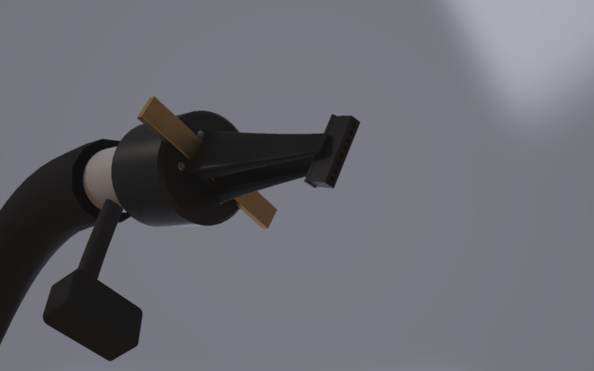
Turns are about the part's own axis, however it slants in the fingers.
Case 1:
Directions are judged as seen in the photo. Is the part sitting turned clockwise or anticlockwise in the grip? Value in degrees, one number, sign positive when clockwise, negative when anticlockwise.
-11.0

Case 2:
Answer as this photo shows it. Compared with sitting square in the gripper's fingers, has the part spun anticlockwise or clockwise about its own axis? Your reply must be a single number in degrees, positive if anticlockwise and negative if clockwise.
11.0

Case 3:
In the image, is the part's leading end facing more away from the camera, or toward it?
Toward

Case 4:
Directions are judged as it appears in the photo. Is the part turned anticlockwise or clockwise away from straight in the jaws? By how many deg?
Anticlockwise, 11.0 deg

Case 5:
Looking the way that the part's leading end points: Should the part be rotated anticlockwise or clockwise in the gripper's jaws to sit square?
Anticlockwise
